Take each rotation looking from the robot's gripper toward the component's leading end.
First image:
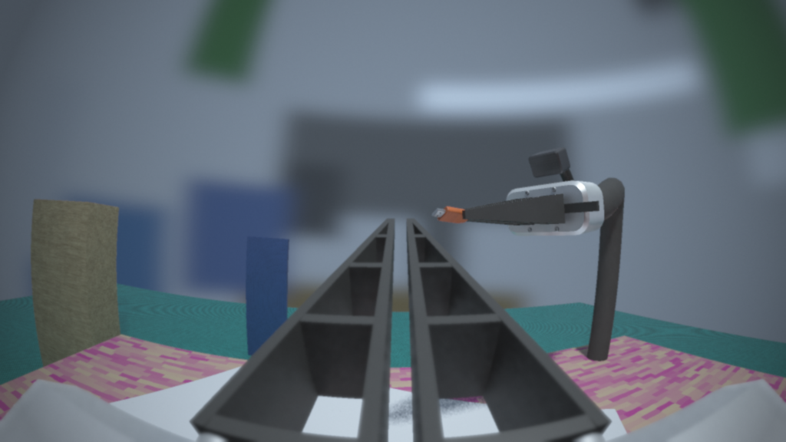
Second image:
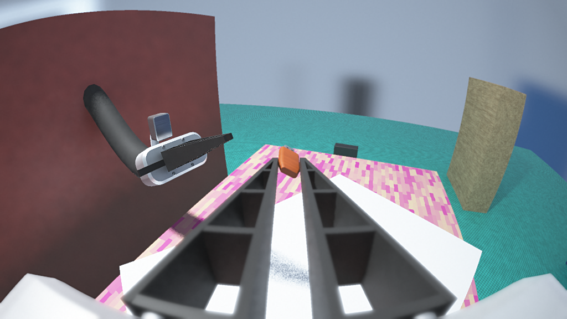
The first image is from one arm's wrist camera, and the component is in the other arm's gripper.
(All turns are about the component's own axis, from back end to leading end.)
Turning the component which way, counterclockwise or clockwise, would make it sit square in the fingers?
counterclockwise
